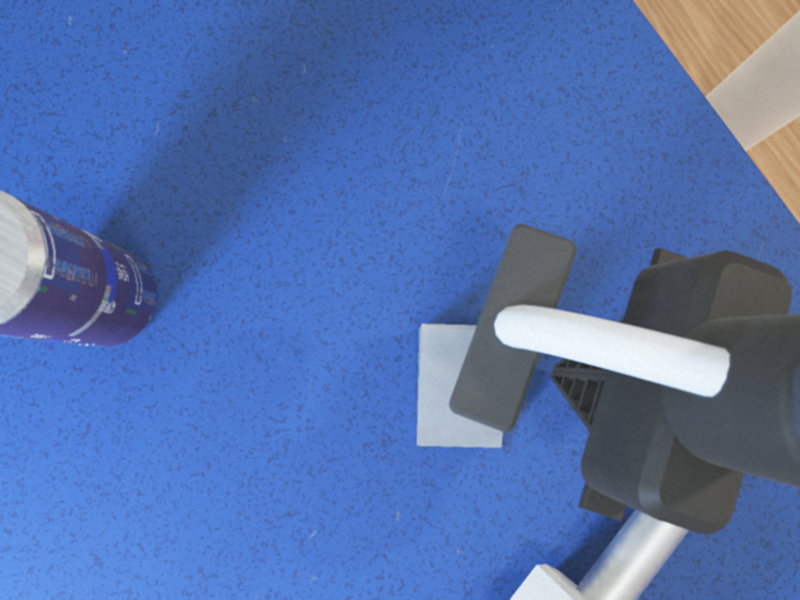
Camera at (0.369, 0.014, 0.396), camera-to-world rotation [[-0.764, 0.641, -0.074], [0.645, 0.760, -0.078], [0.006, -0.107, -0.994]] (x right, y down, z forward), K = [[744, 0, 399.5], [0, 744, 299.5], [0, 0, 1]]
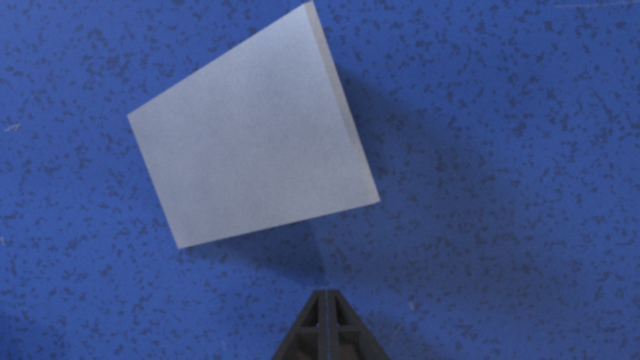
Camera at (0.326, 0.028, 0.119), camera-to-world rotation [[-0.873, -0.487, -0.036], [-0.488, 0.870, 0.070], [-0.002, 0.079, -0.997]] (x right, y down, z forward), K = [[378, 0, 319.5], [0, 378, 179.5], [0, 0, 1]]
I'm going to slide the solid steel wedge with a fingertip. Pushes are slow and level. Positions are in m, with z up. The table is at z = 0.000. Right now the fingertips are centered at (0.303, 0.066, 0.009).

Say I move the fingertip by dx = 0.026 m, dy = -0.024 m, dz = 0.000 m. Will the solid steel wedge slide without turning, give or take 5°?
Yes

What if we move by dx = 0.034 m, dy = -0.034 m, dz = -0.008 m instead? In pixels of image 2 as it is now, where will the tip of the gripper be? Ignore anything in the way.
(282, 147)

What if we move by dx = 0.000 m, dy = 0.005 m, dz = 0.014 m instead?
(318, 336)

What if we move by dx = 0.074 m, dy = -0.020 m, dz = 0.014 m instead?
(112, 116)
